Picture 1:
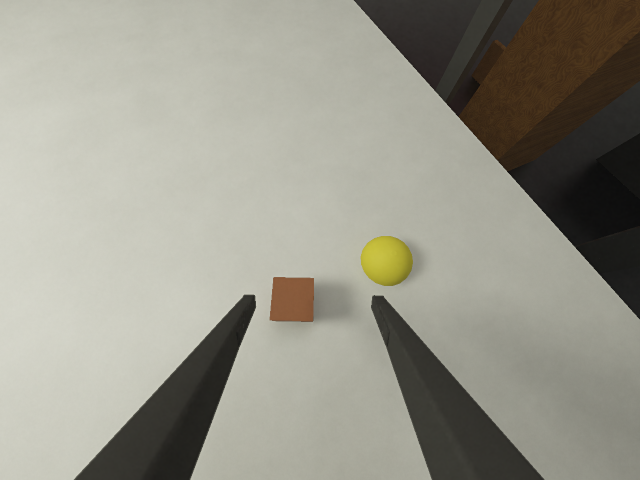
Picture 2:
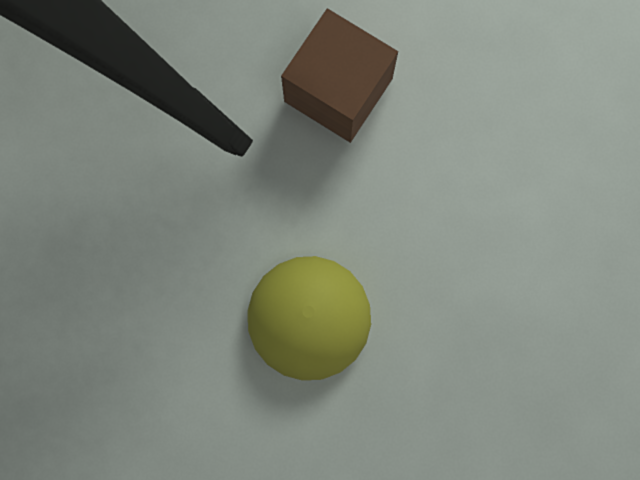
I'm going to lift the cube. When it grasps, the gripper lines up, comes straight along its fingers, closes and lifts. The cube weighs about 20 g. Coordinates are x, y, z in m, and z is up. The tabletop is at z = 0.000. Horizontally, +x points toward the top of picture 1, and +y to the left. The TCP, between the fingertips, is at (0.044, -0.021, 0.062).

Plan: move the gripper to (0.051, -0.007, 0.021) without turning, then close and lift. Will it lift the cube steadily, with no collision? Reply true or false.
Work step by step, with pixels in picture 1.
Open fingertips: (250, 296) and (336, 297)
Their height above the table: 0.021 m
Way in: clear.
The fingers overlap it by 0.012 m from their tips.
Width at the pads: 0.027 m
Once gripped, the pads press on it head-on.
Weight: about 20 g
Center of mass: (294, 300)
The pads can hold that.
Answer: true
